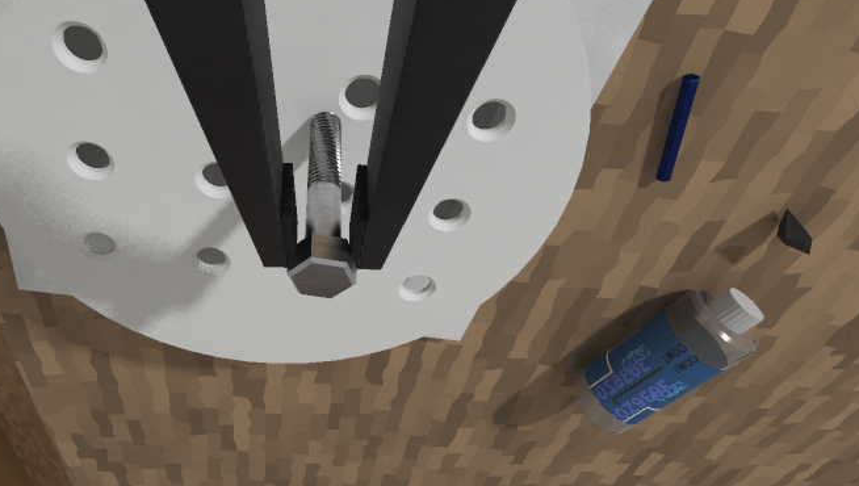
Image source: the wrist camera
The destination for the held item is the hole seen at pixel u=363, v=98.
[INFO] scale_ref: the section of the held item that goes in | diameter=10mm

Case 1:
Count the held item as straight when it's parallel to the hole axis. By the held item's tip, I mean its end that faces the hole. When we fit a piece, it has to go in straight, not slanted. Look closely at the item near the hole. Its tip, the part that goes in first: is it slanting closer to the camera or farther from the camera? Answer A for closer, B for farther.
A
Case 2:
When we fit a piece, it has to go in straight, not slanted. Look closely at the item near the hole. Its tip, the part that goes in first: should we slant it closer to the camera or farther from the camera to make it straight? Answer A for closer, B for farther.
B
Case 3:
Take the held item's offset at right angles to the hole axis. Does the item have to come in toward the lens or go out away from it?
in
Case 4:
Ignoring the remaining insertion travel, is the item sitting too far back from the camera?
Yes.
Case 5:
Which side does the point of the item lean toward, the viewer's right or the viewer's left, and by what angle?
The viewer's right, 2.3°
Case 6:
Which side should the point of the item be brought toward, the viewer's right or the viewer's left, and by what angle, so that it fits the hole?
The viewer's left, 2.3°
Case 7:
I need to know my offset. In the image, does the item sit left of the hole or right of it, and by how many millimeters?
Left of it, 12 mm
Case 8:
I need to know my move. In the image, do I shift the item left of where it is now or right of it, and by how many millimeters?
Right of it, 12 mm
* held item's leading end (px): (325, 122)
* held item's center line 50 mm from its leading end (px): (322, 243)
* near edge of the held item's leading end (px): (324, 110)
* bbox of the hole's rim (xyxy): [345, 80, 381, 114]
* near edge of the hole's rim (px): (362, 81)
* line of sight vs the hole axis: 28.6°
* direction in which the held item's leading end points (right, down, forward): [0.01, -0.78, 0.63]
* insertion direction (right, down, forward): [-0.02, -0.69, 0.73]
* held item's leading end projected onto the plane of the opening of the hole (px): (325, 121)
